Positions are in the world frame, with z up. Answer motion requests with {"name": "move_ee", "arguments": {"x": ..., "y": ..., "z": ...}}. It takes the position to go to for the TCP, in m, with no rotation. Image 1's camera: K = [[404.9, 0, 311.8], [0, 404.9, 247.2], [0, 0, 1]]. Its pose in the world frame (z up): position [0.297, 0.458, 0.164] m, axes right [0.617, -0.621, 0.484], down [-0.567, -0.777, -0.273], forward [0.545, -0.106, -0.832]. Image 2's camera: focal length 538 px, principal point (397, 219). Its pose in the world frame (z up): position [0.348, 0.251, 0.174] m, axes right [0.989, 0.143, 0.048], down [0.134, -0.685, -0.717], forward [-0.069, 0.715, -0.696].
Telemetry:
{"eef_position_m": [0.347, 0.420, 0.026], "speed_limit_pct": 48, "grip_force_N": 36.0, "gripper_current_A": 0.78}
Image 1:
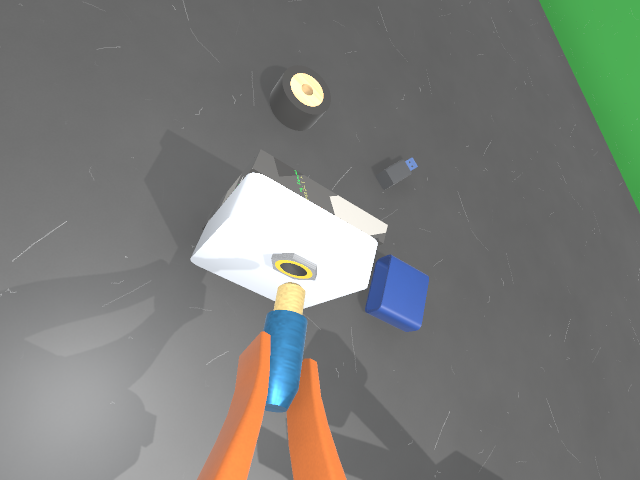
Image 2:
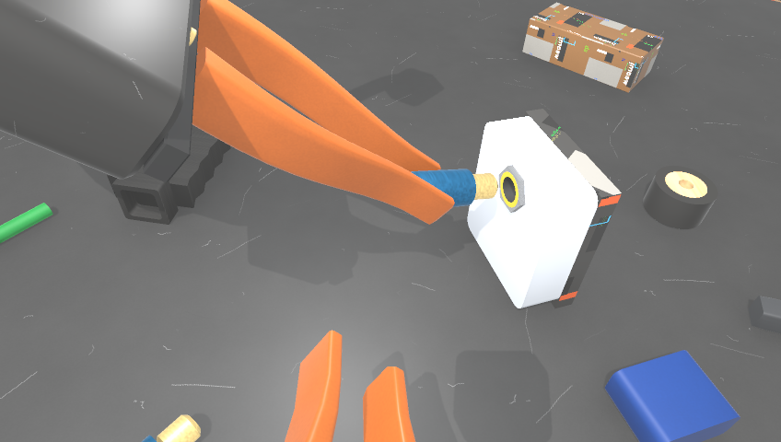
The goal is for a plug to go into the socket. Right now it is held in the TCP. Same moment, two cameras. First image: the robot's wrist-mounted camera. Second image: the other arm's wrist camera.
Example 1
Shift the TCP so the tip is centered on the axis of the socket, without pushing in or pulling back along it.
{"name": "move_ee", "arguments": {"x": 0.347, "y": 0.420, "z": 0.022}}
